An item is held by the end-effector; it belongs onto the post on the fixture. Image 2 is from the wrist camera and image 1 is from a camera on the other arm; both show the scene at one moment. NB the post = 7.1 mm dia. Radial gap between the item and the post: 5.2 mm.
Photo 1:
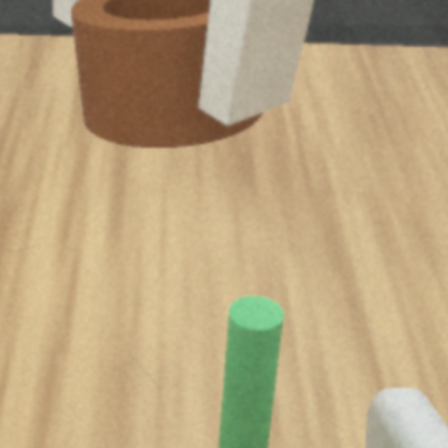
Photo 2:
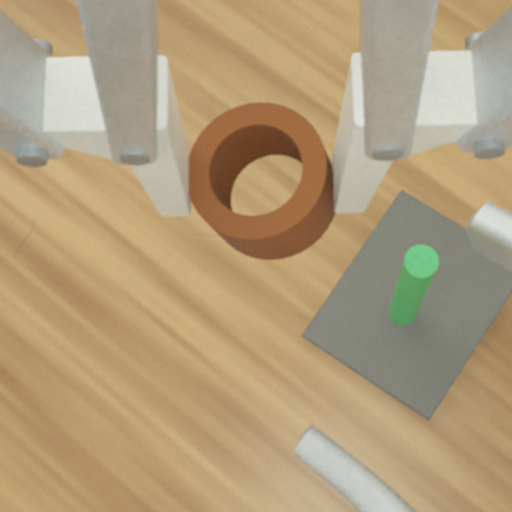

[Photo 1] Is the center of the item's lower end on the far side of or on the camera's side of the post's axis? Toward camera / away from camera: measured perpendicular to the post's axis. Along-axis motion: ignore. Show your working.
Photo 1: bottom at (173, 113), post at (256, 312)
Photo 2: bottom at (273, 196), post at (421, 261)
Let g be the gap along the axis, d the offset away from photo 1's camera, and s the offset to the right in photo 1
s ≈ -13.0 mm
In photo 1 it looks 27.6 mm out along the axis: 0.79 g + 0.61 d + 0.04 s = 27.6
In photo 2 it looks -31.8 mm across the axis (right is positive): -0.93 d + 0.37 s = -31.8
Solving: g = 13.2 mm, d = 29.0 mm
Answer: far side
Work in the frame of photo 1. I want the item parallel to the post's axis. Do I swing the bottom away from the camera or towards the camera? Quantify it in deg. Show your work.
If it were straight, the item would be seen about 64° from end-on
It's seen about 69° from end-on
Its top leans 69 - 64 = 5° away from the camera, so its bottom points towards the camera
Answer: 5° away
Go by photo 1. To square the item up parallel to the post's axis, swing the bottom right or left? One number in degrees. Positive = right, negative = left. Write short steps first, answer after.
Bottom at (173, 113)
10 mm back along its center line: (168, 47)
If it were straight, that would be at (175, 49)
The difference has a component of 7.4 px left
At about 7.09 px/mm, that's 7.4 / 7.09 = 1.0 mm
Its top leans asin(1.0 / 10) = 6° that way, so its bottom points right
Answer: -6
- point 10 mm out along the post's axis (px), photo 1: (262, 248)
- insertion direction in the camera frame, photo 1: [-0.03, 0.83, 0.56]
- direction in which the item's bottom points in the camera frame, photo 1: [0.07, 0.88, 0.47]
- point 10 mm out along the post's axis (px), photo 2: (426, 248)
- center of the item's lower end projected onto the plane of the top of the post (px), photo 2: (277, 215)
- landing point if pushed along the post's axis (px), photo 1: (171, 190)
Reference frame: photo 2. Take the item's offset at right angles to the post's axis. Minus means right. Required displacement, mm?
-30.7 mm
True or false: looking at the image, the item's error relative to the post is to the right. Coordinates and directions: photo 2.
False
